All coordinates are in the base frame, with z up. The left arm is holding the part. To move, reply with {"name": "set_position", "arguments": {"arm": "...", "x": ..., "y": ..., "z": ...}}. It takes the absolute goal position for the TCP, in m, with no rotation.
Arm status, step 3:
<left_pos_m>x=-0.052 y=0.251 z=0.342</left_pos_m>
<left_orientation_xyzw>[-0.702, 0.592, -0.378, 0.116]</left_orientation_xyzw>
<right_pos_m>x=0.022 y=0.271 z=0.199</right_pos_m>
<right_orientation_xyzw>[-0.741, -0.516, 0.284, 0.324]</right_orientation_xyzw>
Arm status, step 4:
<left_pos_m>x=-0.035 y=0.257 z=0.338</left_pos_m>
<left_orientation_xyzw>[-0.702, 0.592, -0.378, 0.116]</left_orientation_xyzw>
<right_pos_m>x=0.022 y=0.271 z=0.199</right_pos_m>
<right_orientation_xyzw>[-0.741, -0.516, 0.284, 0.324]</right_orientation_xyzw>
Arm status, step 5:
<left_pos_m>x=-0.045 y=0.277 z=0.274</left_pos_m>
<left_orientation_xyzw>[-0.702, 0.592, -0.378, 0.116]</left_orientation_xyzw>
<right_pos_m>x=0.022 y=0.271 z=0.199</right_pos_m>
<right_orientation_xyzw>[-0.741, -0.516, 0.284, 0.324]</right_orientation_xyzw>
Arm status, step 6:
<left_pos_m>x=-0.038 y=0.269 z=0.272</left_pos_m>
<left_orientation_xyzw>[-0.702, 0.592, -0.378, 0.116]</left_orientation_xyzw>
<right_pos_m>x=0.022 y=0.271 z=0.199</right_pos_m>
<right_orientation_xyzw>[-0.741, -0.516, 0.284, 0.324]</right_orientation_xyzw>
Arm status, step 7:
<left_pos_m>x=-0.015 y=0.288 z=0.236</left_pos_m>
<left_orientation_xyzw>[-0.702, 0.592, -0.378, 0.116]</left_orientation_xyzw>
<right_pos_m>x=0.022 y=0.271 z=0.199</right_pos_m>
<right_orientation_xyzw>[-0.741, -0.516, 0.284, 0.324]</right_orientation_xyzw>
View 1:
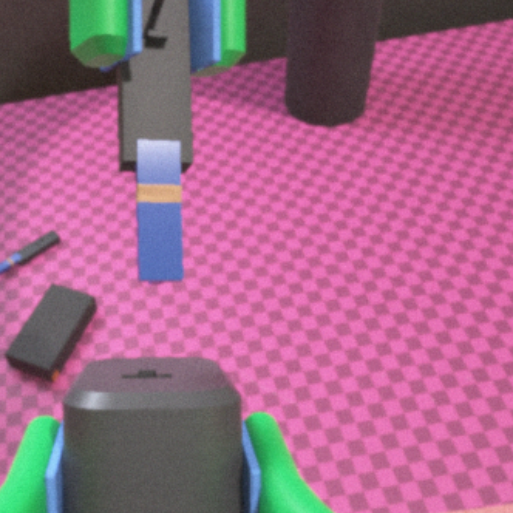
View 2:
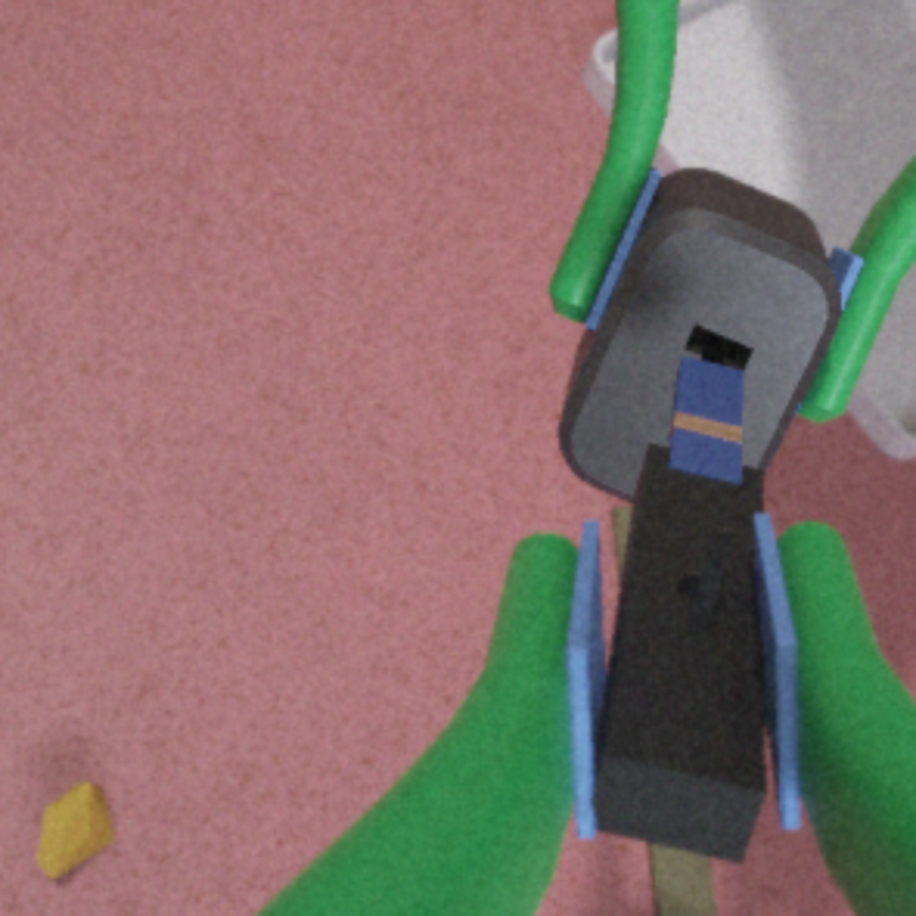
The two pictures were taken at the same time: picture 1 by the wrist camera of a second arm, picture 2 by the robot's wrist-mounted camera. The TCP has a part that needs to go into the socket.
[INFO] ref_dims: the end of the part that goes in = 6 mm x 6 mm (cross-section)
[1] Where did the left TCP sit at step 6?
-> x=-0.038 y=0.269 z=0.272
